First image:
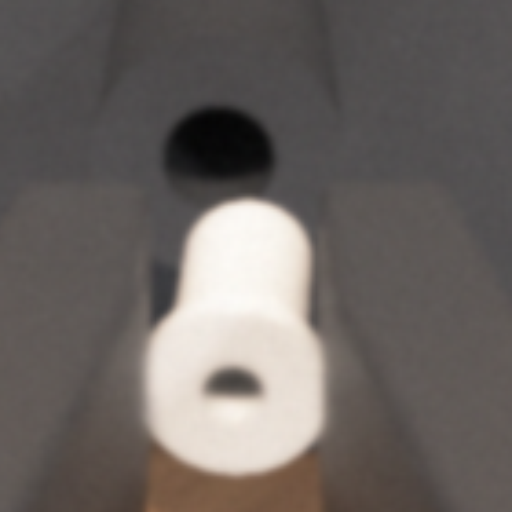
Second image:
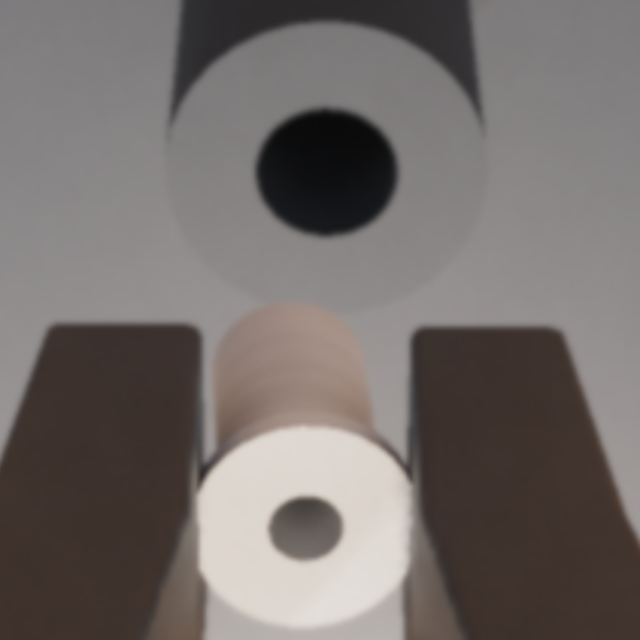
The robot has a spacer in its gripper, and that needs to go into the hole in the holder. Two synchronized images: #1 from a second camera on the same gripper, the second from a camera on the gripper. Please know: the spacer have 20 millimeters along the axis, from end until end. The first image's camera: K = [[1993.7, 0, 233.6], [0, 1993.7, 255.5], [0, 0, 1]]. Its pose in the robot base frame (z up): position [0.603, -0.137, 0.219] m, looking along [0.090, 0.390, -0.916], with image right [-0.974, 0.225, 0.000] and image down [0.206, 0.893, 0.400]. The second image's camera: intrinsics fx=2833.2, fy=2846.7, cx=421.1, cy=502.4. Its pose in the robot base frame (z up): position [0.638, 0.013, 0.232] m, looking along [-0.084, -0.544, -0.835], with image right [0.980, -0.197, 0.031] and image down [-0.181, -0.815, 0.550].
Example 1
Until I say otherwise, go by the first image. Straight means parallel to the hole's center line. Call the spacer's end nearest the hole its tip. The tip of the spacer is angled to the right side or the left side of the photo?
It is angled to the right side.
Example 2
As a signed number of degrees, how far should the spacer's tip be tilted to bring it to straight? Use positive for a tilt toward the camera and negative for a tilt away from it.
-4°
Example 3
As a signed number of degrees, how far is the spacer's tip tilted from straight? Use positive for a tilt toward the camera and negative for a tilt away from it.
+4°
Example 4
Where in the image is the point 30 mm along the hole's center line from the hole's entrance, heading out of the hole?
(215, 300)
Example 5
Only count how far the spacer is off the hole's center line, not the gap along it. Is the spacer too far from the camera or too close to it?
Too close to the camera, by 1 mm.
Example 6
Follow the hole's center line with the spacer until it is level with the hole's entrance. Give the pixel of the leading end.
(246, 145)
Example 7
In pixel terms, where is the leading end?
(248, 259)
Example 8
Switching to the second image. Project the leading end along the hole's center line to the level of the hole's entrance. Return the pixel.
(291, 189)
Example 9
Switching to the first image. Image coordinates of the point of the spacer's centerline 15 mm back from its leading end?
(237, 357)
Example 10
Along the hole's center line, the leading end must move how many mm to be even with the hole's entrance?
25 mm
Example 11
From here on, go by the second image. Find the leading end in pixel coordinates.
(288, 371)
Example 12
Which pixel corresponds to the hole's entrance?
(327, 173)
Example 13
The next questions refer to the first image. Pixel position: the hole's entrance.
(218, 159)
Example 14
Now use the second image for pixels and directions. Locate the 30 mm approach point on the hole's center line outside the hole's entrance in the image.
(328, 394)
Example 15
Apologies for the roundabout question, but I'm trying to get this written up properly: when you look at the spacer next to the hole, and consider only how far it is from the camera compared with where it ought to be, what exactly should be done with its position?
Move it closer to the camera
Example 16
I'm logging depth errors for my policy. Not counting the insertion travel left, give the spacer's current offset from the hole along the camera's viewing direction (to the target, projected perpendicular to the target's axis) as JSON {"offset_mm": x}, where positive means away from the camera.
{"offset_mm": 1}
